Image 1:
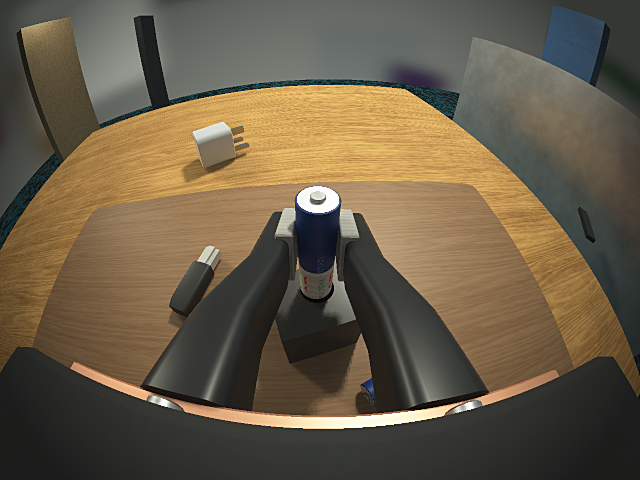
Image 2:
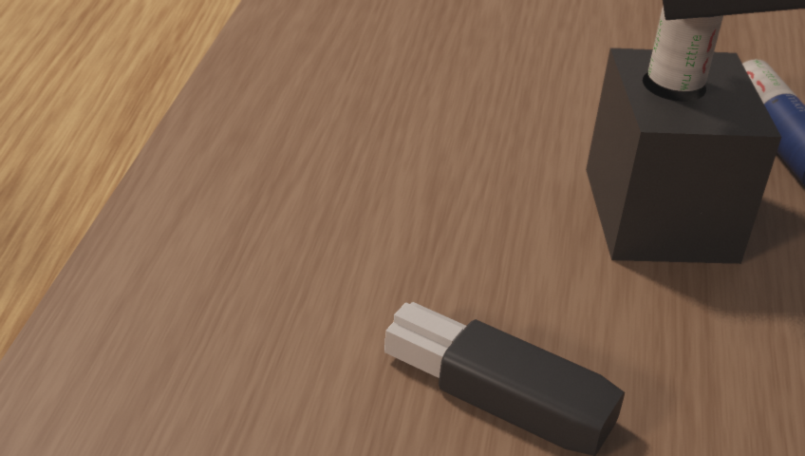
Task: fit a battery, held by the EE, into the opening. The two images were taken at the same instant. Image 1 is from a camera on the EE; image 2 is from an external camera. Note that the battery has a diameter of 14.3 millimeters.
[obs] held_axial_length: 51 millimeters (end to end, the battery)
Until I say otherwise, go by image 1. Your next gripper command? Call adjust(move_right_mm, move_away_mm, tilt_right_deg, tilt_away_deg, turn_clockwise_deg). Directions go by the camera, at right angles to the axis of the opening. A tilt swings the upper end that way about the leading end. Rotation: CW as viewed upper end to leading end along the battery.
adjust(0.5, 0.2, 0, 0, 0)
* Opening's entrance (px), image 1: (317,287)
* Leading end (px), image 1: (315,285)
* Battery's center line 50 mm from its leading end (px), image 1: (318,198)
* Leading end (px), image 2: (676,77)
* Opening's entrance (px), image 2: (674,84)
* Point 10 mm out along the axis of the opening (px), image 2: (682,49)
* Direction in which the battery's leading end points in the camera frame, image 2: [-0.07, 0.79, 0.61]
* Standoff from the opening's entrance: 2 mm
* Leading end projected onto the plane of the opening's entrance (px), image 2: (674,85)
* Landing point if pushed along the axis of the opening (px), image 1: (315,288)
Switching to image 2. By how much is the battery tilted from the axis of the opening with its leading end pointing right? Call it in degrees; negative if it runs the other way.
0.0
